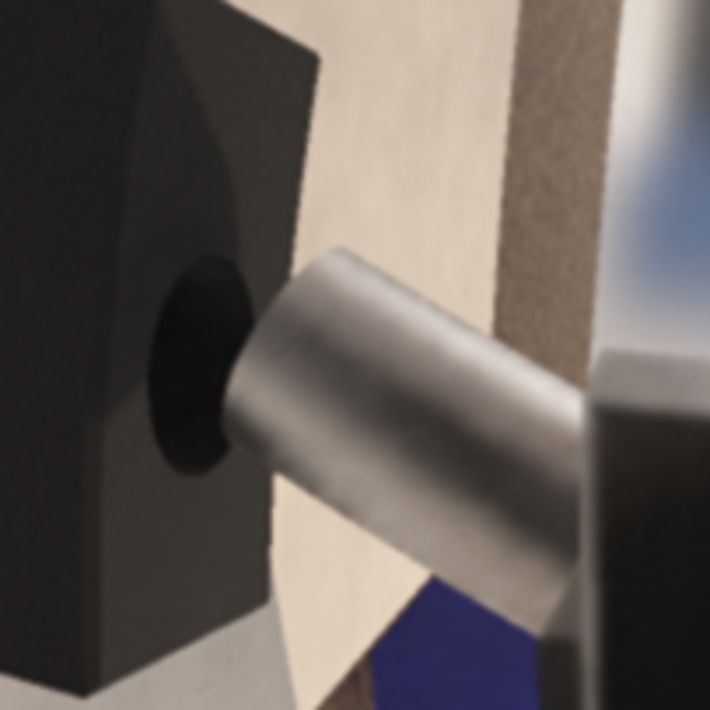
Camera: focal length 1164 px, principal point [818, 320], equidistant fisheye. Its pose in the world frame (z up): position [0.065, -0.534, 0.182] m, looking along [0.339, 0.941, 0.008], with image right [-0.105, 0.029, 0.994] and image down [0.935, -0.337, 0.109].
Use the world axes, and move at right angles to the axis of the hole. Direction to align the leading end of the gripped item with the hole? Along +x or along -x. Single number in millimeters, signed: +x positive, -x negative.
4

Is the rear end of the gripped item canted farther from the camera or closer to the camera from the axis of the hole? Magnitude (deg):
farther, 5°

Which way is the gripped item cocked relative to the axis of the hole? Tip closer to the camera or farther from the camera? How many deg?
closer, 5°

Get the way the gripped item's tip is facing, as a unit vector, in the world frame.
[-0.39, 0.10, -0.91]

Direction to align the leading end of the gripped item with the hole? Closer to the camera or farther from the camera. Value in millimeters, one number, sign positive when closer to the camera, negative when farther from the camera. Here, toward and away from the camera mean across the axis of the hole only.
-2

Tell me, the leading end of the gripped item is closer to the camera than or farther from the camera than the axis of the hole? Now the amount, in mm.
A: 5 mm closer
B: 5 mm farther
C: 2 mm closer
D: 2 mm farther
C

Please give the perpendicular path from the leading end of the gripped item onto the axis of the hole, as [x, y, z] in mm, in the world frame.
[4.3, 0.1, 0.0]

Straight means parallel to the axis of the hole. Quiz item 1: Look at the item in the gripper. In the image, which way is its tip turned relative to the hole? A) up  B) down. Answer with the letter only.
A

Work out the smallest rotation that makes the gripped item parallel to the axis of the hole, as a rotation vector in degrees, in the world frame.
[-6, -23, 0]

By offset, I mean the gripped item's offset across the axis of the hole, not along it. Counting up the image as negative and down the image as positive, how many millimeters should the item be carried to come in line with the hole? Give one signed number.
+4 mm

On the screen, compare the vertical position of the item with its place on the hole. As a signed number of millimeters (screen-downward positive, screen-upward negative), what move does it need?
+4 mm
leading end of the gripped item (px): [290, 346]
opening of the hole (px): [205, 366]
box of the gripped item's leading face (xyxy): [222, 247, 354, 443]
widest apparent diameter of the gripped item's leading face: 225 px
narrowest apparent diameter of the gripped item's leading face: 73 px
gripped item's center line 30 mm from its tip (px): [497, 476]
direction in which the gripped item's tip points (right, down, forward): [-0.86, -0.50, -0.05]
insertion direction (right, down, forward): [-0.99, -0.11, -0.01]
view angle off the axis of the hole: 61°
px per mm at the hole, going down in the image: 8.0
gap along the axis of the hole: 13 mm
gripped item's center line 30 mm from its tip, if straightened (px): [525, 376]
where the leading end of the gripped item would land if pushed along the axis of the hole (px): [202, 334]
